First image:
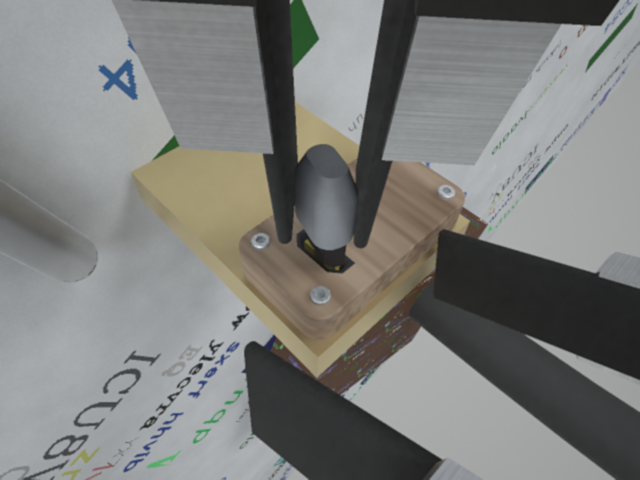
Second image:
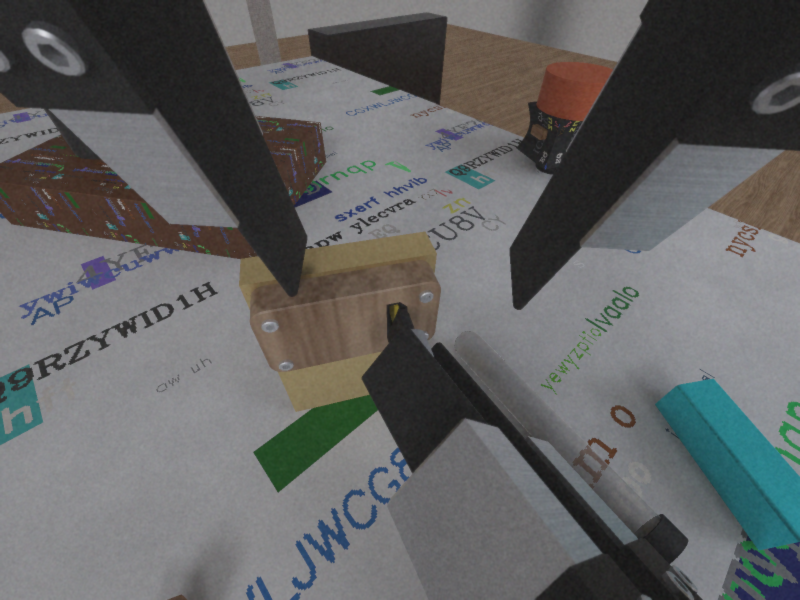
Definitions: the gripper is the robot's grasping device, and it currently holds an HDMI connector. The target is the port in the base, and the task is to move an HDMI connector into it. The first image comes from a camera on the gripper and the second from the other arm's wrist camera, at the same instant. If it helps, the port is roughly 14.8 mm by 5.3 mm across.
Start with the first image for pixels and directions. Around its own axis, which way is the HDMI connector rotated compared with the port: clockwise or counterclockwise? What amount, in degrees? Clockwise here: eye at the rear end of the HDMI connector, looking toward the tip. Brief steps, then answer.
Across its tip, its midline runs from (314, 250) to (330, 243)
Matched to the port, that would run from (315, 251) to (328, 241)
So it's rolled about 16° clockwise
Answer: Clockwise, 16 degrees

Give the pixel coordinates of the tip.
(322, 246)

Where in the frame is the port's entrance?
(321, 251)

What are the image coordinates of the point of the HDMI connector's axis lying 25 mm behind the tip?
(326, 173)

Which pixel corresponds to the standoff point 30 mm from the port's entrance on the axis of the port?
(326, 162)

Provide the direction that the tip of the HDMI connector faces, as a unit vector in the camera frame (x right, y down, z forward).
[-0.03, 0.62, 0.79]

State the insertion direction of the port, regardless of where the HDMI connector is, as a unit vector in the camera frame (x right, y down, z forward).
[-0.03, 0.62, 0.79]

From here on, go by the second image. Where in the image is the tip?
(398, 322)

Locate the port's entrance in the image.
(396, 319)

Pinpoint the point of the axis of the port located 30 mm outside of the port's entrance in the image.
(423, 398)

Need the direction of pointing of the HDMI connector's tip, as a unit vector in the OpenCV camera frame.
[-0.26, -0.71, 0.66]

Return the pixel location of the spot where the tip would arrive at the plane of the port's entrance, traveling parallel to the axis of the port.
(396, 318)

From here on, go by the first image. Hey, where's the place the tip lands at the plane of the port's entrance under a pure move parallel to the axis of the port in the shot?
(321, 251)
